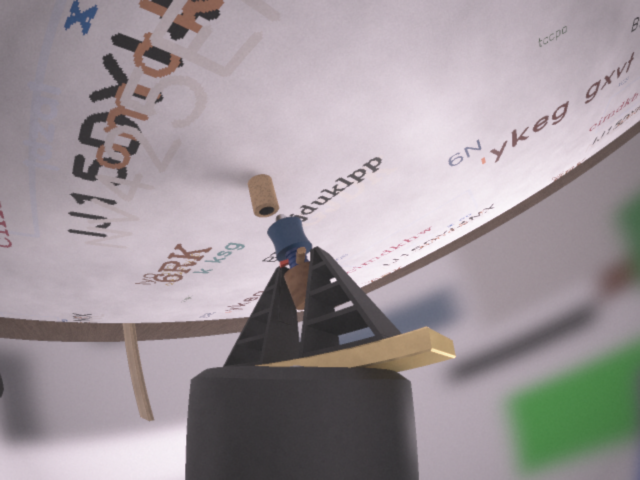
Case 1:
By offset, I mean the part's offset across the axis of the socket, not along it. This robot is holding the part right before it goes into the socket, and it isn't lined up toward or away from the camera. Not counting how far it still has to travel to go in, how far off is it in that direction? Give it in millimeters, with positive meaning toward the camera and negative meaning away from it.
-4.5 mm
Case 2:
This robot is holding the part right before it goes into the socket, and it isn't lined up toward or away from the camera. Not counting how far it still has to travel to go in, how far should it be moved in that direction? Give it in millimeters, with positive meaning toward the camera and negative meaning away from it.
+4.5 mm
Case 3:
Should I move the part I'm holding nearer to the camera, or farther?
I should move it nearer.
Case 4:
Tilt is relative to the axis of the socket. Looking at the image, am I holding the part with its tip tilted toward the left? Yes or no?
Yes
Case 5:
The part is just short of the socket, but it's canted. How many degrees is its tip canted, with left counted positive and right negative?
+5°
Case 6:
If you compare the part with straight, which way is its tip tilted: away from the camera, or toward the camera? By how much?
Away from the camera, 5 degrees
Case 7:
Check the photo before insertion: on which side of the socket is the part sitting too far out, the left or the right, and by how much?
The right, 5.6 mm
